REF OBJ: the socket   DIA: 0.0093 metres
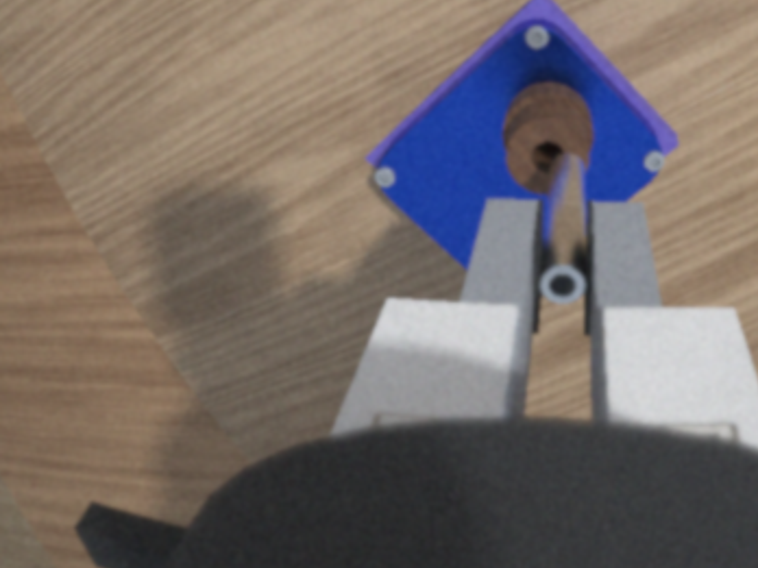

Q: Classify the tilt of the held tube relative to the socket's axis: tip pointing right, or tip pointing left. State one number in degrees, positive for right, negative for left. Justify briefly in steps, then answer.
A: Tip at [567, 169]
50 mm back along its center line: [563, 264]
If it were straight, that would be at [572, 264]
The difference has a component of 8.8 px left
At about 4.91 px/mm, that's 8.8 / 4.91 = 1.8 mm
Its tail end leans asin(1.8 / 50) = 2° that way, so its tip points right
Answer: 2
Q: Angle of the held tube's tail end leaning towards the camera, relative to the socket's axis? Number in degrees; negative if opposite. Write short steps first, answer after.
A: Tip at [567, 169]
50 mm back along its center line: [563, 264]
If it were straight, that would be at [572, 264]
The difference has a component of 0.0 px towards the camera
At about 4.19 px/mm, that's 0.0 / 4.19 = 0.0 mm
Its tail end leans asin(0.0 / 50) = 0° that way
Answer: 0
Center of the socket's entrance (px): [547, 157]
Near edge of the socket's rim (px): [547, 142]
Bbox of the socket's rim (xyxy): [531, 142, 564, 173]
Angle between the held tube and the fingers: 0°
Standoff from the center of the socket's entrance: 7.8 mm
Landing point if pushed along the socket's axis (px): [566, 158]
